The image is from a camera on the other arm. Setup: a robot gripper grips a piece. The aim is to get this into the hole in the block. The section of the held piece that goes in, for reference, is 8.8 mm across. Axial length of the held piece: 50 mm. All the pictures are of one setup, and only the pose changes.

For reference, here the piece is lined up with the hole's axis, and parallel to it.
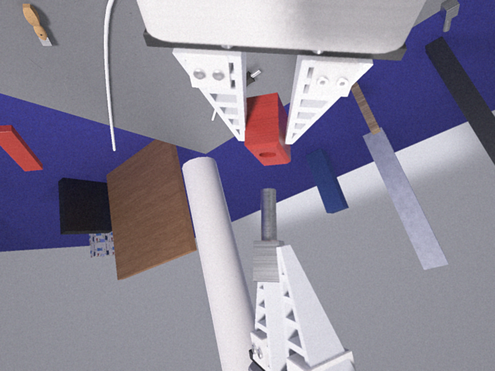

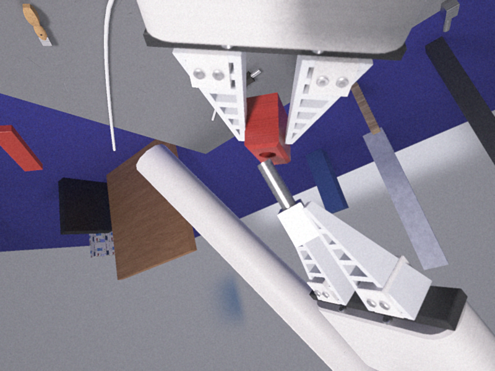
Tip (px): (263, 162)
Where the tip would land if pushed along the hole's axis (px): (263, 151)
